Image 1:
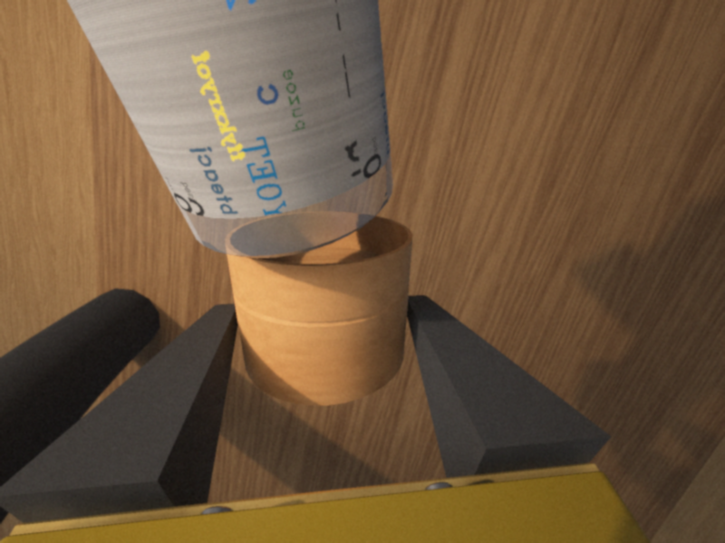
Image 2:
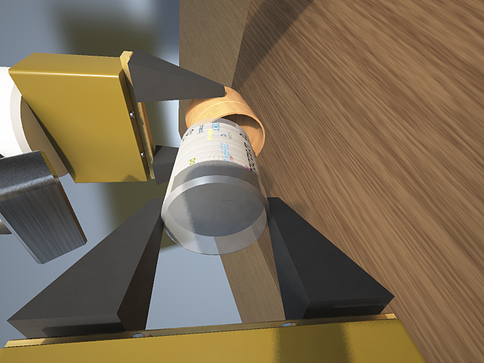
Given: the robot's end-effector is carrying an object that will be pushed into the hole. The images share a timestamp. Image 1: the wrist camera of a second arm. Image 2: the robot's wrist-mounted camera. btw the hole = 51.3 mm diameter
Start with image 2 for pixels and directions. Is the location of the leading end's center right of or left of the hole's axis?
Left
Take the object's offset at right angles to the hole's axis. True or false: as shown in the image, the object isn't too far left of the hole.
False
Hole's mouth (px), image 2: (231, 145)
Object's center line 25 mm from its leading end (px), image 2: (216, 171)
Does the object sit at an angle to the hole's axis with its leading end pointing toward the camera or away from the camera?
Away
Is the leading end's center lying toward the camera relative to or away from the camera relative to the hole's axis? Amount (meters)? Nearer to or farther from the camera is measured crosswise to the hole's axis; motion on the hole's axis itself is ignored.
Toward, 0.0112 m
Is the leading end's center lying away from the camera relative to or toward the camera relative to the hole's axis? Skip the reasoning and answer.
Toward
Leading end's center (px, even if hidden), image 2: (216, 151)
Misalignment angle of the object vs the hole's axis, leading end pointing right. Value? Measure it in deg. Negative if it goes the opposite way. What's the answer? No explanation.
+10
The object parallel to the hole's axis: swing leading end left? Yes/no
Yes
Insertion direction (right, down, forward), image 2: [-0.33, -0.70, 0.64]
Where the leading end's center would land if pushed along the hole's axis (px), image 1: (298, 248)
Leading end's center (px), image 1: (295, 203)
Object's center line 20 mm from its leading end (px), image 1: (270, 115)
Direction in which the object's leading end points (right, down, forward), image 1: [0.14, 0.76, 0.63]
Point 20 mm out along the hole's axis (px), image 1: (318, 161)
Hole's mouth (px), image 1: (321, 231)
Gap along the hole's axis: 0.0116 m
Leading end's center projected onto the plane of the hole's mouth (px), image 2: (212, 141)
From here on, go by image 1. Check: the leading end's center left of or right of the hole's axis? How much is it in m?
Left, 0.0064 m
